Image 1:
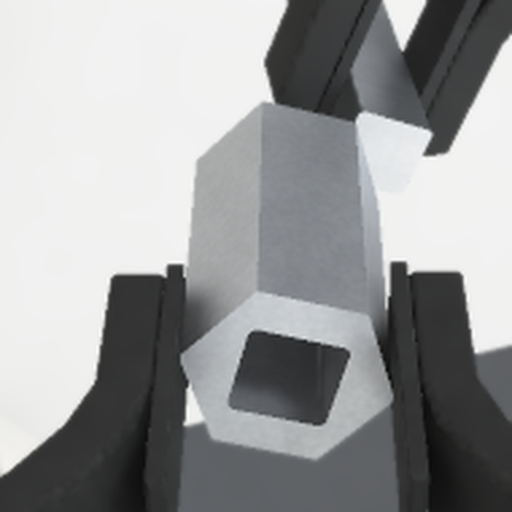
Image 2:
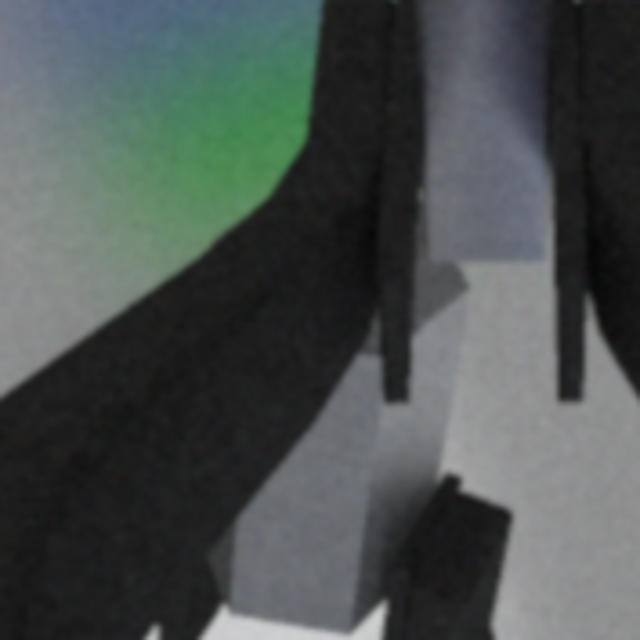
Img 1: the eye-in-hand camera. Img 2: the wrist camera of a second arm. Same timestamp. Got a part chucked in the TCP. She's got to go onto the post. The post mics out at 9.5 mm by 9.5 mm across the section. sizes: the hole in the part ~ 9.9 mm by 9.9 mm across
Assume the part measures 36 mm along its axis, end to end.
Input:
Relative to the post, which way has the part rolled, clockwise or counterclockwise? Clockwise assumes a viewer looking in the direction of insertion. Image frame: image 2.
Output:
counterclockwise
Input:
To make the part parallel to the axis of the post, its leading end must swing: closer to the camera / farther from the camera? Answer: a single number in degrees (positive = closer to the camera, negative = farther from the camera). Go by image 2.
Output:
-1
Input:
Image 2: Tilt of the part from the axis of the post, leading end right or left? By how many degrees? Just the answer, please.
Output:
right, 7°
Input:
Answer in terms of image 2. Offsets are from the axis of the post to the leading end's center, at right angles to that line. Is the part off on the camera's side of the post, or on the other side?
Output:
the other side
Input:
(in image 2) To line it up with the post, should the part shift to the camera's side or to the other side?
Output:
the camera's side
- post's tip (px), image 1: (381, 154)
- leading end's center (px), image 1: (288, 179)
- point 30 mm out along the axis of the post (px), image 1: (430, 310)
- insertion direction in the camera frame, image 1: [-0.15, -0.63, 0.76]
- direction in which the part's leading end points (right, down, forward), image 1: [-0.03, -0.61, 0.79]
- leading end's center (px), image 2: (340, 262)
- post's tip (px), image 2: (487, 219)
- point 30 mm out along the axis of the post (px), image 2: (489, 476)
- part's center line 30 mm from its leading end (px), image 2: (314, 501)
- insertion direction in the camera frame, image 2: [0.02, -0.77, -0.64]
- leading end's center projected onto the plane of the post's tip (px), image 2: (336, 197)
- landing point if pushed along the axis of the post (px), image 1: (280, 146)
